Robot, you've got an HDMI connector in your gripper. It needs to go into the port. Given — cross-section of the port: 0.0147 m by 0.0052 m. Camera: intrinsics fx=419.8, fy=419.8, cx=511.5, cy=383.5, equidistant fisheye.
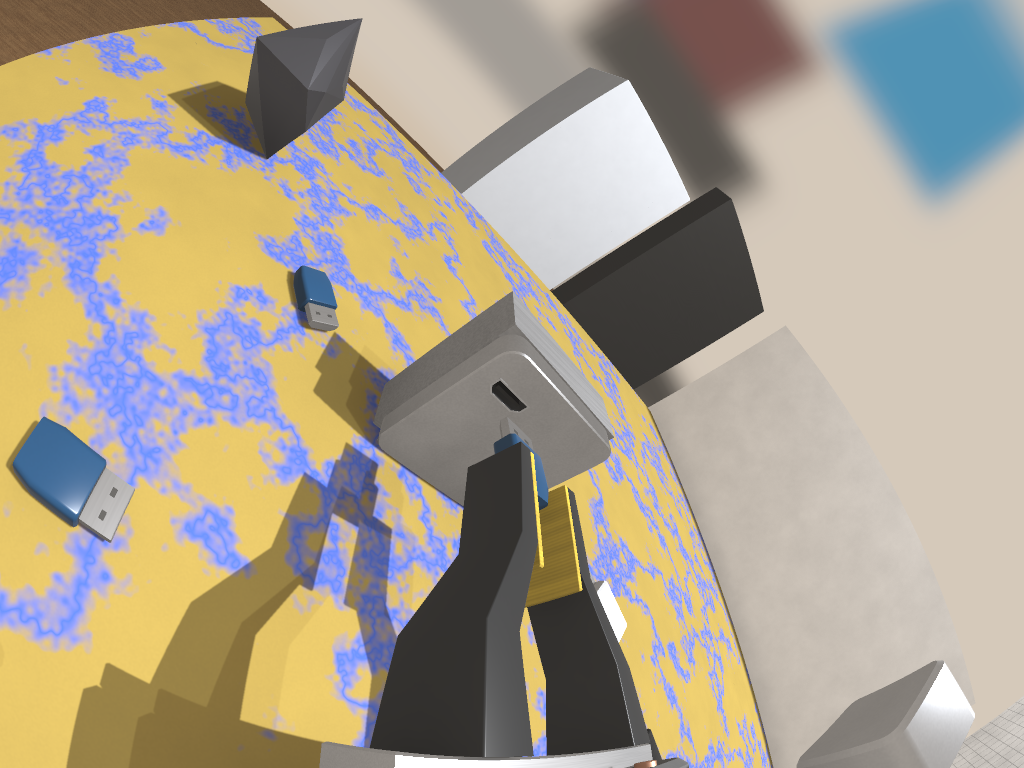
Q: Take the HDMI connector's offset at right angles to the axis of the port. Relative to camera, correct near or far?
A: Near
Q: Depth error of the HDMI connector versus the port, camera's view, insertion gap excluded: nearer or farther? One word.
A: farther
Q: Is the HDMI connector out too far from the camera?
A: Yes
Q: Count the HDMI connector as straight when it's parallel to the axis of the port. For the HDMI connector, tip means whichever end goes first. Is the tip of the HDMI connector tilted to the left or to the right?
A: The tip is tilted to the left.
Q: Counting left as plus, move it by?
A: 1.5 mm
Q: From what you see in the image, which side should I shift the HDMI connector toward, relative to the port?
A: The left
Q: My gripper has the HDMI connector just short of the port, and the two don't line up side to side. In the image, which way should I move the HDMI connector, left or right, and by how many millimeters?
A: Left, 1.5 mm
